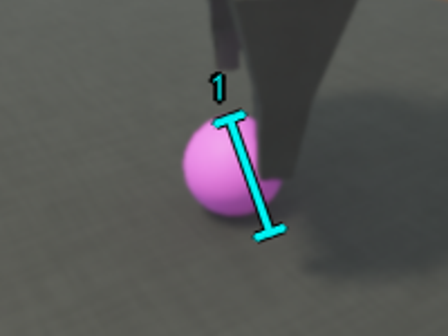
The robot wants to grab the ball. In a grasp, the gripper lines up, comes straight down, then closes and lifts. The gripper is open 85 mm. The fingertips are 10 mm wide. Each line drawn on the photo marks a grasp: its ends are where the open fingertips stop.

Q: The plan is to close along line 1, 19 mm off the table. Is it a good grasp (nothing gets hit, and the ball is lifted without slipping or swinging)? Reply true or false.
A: true
